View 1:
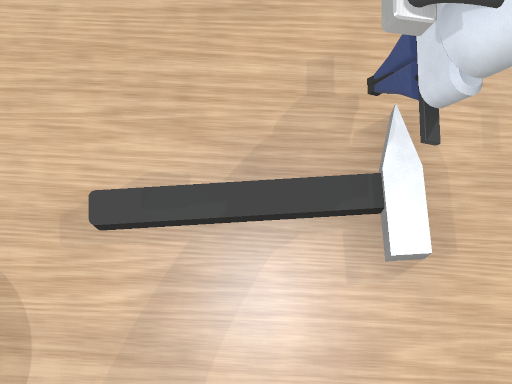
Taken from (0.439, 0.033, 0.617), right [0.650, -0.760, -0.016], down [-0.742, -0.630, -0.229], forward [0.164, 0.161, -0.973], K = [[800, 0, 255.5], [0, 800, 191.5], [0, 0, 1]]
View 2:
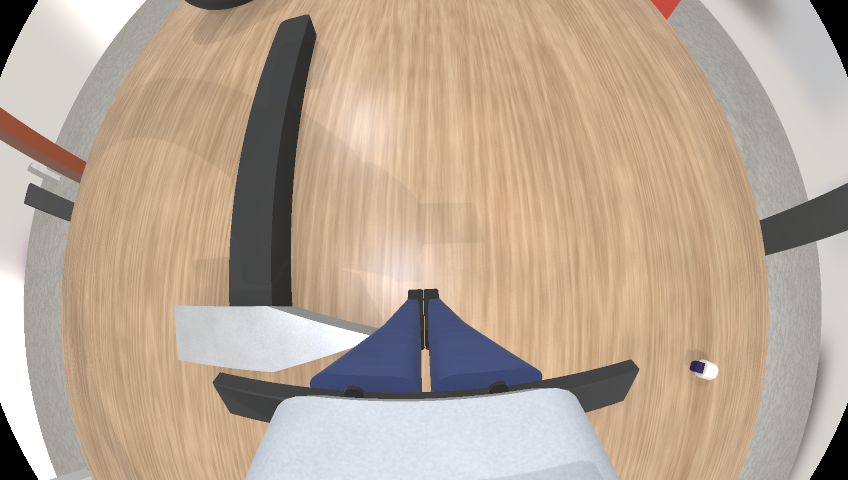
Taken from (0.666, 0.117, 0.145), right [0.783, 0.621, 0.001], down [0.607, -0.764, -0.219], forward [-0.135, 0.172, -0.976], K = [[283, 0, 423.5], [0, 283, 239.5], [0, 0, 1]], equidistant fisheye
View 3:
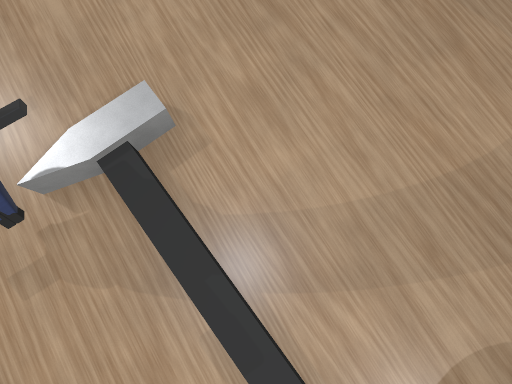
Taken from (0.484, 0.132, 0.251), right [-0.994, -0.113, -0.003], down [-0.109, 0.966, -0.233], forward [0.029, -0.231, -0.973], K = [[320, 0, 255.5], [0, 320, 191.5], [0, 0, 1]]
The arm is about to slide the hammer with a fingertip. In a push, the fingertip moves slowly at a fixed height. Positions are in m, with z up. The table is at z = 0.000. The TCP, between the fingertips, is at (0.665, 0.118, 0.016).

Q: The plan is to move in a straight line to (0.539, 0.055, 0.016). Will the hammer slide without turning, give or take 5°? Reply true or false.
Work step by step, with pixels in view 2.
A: The push goes from (423, 298) to (196, 236).
In view 2, it goes mostly left.
The center of mass is at (252, 308).
The push's line passes above the center of mass.
Pushing left, above the center of mass, turns it counterclockwise.
Answer: false
